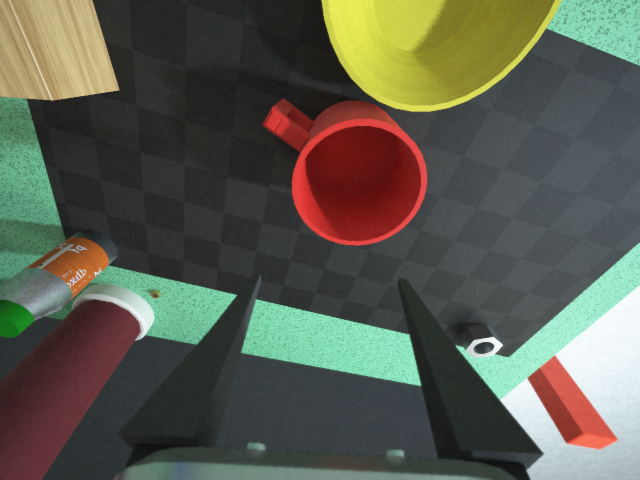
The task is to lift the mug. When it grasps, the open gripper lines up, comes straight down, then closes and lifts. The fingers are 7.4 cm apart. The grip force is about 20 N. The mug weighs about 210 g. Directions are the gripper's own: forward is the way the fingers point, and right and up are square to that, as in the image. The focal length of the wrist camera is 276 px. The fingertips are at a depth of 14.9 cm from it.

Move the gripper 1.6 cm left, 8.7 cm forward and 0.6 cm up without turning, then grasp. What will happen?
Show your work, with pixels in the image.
Open fingertips: (263, 199) and (356, 200)
Their height above the table: 4.3 cm
Way in: clear.
The fingers overlap it by 3.7 cm from their tips.
Width at the pads: 1.2 cm
Once gripped, the pads press on it head-on.
Weight: about 210 g
Center of mass: (347, 161), 3.9 cm horizontally from the middle of where it's gripped
The pads can hold that.
Answer: It's held firmly, and lifts cleanly.
